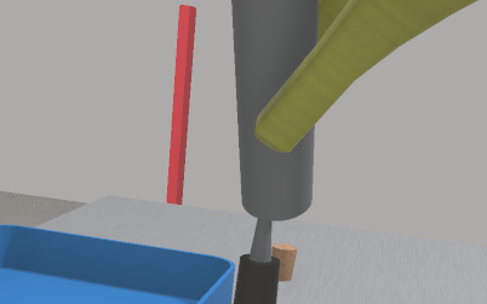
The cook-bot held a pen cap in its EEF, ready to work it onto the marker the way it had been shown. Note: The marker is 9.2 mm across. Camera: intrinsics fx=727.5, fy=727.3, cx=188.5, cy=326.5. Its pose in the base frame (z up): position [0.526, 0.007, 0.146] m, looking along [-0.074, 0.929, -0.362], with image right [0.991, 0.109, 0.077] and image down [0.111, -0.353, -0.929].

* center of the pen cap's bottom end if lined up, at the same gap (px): [267, 199]
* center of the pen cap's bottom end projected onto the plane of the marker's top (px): [274, 217]
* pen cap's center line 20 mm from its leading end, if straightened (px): [289, 95]
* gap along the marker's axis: 0.0035 m
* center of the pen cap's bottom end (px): [276, 200]
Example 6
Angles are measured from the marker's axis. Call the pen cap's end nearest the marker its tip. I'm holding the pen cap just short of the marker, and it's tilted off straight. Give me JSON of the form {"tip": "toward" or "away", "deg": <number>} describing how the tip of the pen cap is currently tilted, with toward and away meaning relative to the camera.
{"tip": "away", "deg": 25.5}
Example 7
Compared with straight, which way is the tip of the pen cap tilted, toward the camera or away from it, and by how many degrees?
Away from the camera, 25.5°
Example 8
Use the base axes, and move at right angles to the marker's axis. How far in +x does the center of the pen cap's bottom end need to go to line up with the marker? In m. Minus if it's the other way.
-0.0020
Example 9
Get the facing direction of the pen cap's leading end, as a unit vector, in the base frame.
[0.12, 0.43, -0.90]
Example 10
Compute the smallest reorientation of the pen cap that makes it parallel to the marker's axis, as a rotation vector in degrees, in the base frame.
[-25, 7, 0]
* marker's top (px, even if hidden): [265, 217]
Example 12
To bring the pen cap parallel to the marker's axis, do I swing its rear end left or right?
right
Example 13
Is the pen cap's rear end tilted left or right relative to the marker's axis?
left
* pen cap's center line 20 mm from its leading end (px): [276, 109]
